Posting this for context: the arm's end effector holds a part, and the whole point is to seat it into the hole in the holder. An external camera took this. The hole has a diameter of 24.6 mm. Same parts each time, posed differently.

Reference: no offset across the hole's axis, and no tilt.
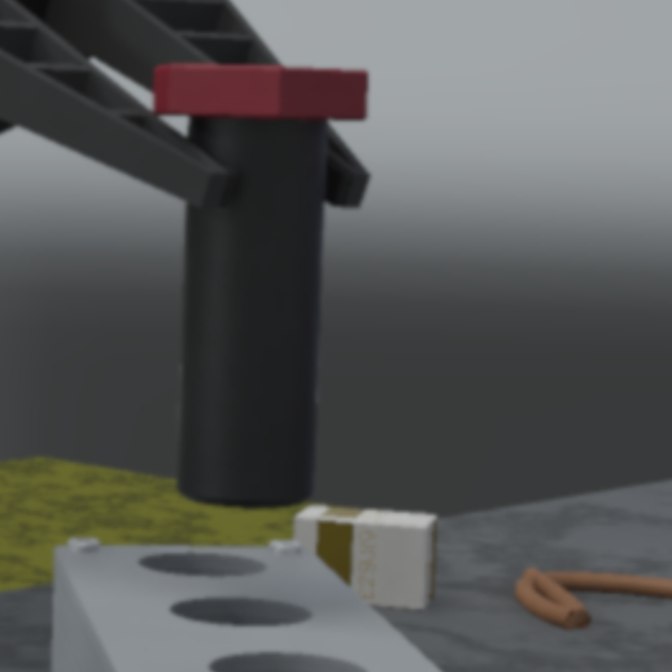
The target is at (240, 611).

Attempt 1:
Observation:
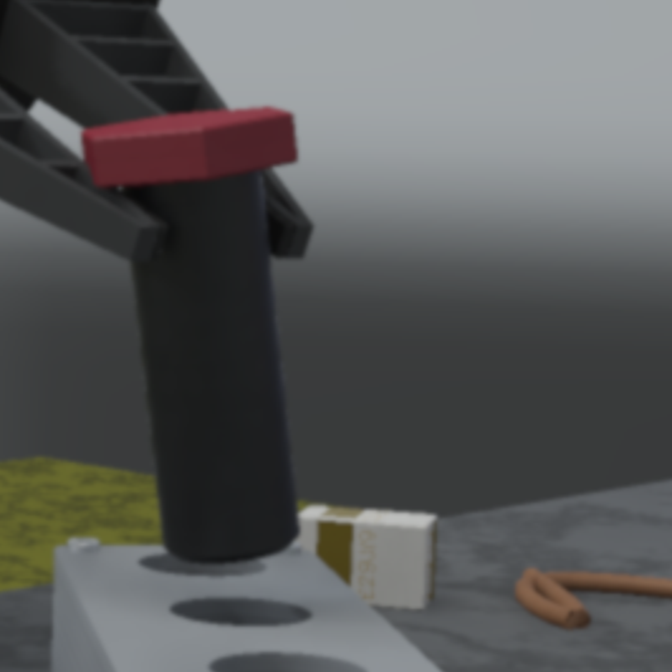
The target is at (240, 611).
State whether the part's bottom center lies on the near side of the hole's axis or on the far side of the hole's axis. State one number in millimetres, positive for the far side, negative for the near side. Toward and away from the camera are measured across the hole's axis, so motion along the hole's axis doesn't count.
-2
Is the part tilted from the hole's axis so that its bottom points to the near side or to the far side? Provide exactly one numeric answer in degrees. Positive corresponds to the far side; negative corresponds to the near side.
5
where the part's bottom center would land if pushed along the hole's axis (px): (230, 613)

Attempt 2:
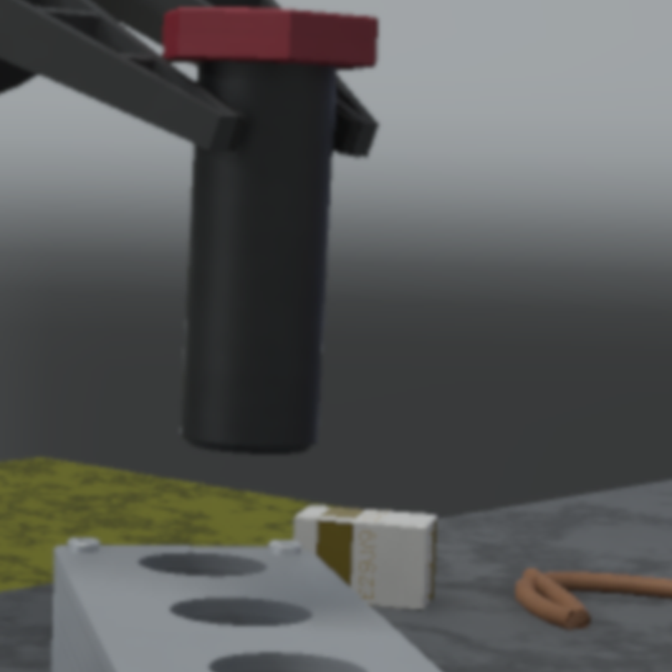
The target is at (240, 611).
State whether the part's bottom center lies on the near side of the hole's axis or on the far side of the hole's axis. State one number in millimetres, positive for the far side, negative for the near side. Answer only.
0
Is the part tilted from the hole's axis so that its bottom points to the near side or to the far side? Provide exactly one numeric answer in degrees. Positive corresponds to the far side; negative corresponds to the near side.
-1
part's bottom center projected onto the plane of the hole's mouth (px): (242, 611)

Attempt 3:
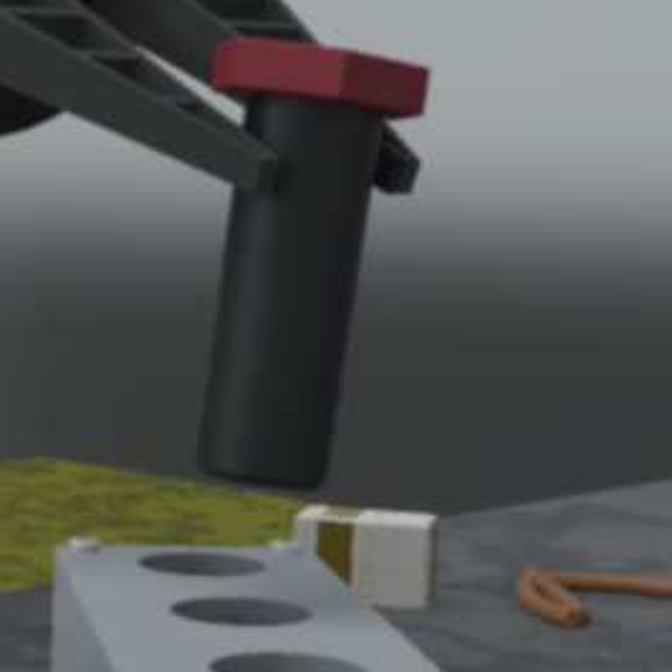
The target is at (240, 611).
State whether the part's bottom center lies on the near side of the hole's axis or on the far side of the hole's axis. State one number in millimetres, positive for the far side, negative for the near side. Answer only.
1
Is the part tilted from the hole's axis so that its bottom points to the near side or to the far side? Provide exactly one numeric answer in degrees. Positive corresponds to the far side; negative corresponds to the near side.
-4
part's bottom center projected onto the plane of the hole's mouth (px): (253, 611)

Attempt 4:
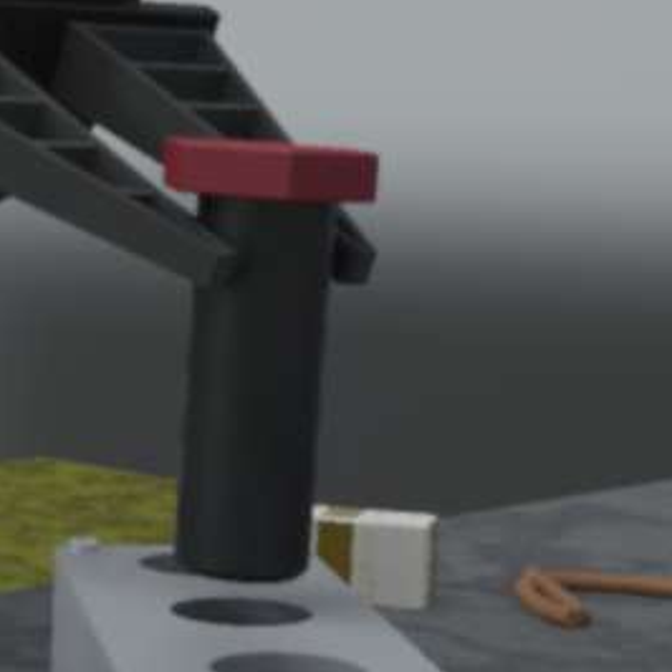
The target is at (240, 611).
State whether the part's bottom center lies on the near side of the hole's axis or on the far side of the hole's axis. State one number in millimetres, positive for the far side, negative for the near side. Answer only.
2
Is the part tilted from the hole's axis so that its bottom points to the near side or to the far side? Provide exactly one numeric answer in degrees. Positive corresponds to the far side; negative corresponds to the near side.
1
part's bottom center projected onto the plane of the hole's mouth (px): (238, 608)

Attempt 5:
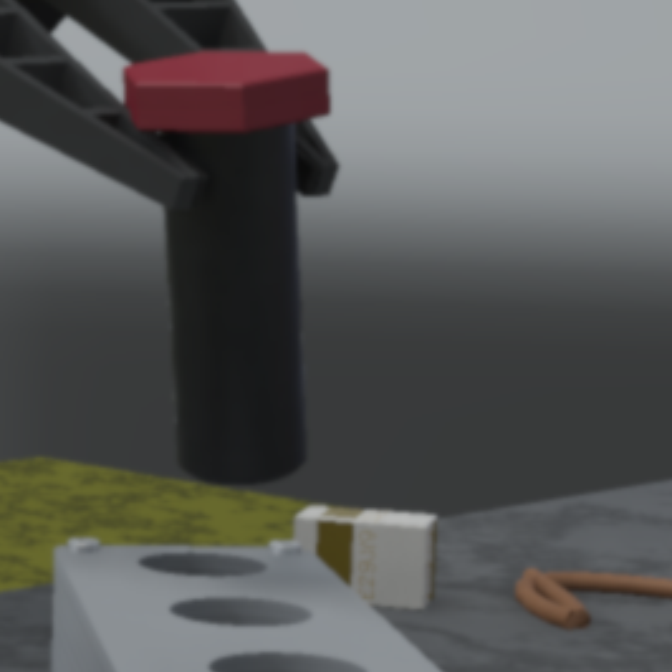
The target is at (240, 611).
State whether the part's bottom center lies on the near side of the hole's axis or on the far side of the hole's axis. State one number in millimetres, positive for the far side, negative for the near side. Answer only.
25
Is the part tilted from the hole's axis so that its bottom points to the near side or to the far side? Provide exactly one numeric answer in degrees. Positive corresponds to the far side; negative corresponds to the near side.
11
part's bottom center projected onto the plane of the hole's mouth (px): (238, 583)

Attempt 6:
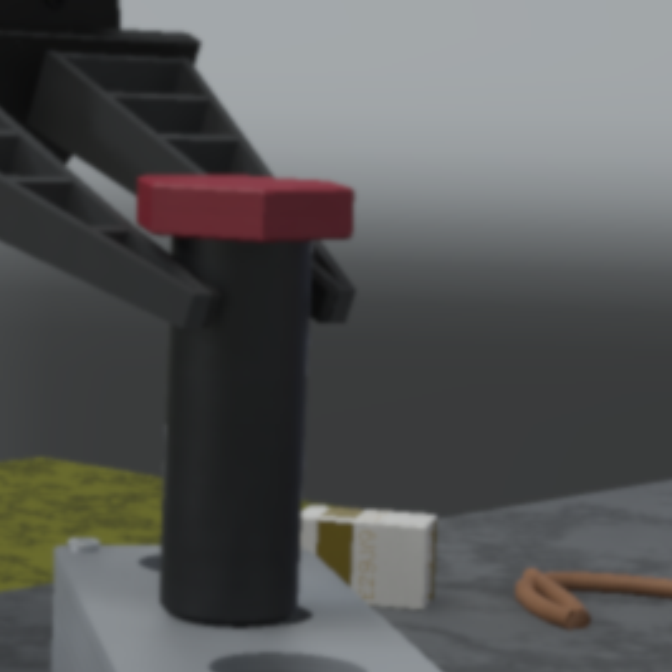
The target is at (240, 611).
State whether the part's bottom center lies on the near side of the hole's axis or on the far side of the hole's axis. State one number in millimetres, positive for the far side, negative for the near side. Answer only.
-5
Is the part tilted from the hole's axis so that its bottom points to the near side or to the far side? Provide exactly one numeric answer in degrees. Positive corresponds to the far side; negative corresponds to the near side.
2
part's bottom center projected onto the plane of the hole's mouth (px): (227, 616)

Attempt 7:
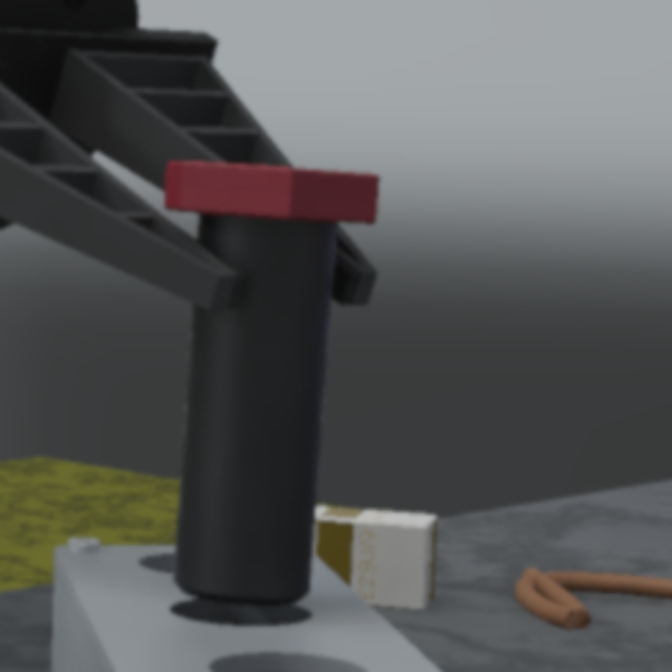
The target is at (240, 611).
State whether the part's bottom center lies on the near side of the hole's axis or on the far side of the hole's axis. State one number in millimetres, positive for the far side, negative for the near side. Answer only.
0
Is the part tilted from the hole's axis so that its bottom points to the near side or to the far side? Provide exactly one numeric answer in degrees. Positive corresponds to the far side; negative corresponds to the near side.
-2
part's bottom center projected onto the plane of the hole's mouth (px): (240, 611)
